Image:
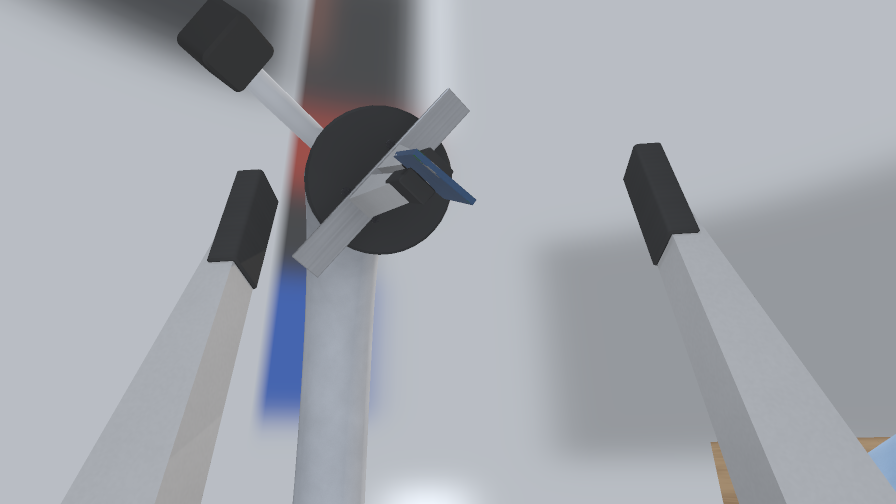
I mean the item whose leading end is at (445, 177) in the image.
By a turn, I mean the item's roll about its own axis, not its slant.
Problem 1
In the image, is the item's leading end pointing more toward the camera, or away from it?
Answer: toward

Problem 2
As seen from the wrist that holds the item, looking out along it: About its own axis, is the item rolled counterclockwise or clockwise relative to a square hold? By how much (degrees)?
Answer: clockwise, 5°

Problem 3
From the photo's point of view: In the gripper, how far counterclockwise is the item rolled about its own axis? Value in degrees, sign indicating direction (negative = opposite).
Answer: 5
